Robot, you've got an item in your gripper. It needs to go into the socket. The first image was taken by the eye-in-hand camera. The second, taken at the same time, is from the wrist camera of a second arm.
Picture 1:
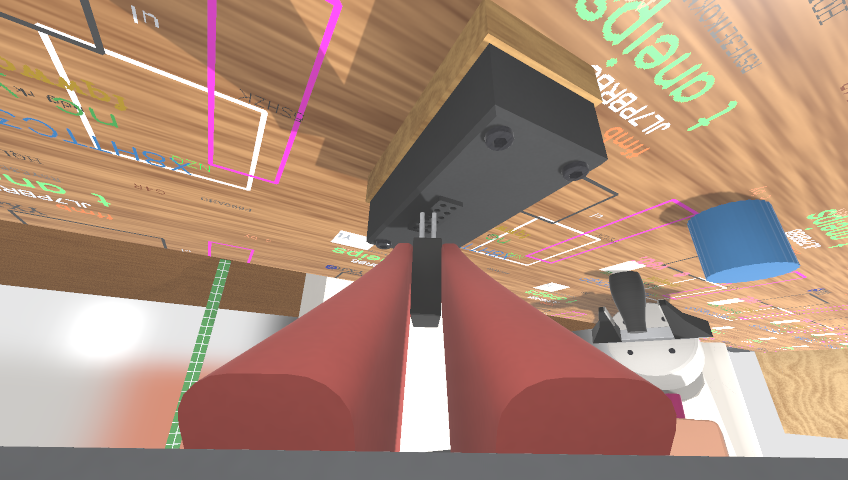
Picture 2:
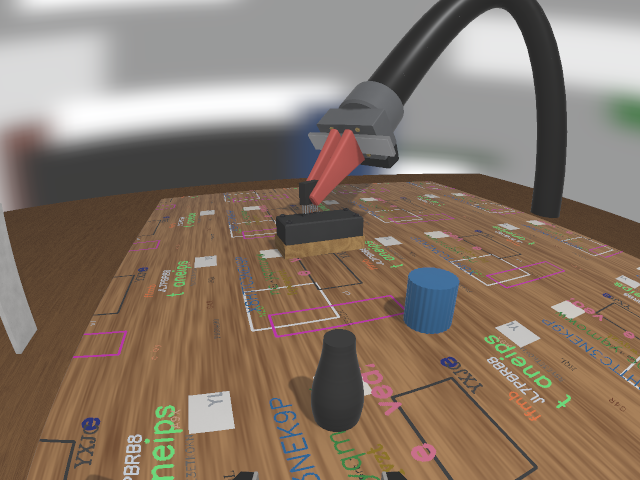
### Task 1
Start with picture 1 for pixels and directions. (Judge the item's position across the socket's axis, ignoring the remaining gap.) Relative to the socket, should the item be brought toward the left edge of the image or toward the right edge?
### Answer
It should be brought toward the right edge.
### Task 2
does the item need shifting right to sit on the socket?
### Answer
yes
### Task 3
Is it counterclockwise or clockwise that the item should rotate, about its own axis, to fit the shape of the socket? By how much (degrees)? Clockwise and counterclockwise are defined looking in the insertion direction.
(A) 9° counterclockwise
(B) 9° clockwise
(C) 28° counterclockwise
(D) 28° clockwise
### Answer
D
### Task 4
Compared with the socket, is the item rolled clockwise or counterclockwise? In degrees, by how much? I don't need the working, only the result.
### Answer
counterclockwise, 28°
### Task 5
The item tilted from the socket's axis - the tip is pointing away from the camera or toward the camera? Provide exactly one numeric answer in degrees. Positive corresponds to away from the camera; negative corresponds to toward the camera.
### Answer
-1
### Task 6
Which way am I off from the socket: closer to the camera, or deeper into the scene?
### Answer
Deeper into the scene.
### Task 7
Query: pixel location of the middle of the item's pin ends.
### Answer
(428, 226)
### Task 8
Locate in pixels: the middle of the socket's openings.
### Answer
(433, 219)
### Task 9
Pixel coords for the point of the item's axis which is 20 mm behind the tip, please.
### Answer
(426, 286)
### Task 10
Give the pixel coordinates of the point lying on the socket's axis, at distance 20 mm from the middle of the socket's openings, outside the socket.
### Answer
(432, 279)
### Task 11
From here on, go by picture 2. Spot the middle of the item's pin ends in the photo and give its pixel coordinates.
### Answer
(310, 211)
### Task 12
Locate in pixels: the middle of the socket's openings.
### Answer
(312, 213)
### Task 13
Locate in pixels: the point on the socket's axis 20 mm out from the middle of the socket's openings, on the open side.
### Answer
(312, 193)
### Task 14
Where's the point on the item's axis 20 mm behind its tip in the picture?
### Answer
(309, 191)
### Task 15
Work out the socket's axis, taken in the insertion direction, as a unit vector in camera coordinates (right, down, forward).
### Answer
[0.00, 0.94, 0.33]
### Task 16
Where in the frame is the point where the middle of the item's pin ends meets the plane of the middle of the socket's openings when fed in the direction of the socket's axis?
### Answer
(310, 213)
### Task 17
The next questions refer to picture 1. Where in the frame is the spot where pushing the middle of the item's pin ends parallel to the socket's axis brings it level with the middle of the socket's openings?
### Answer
(428, 221)
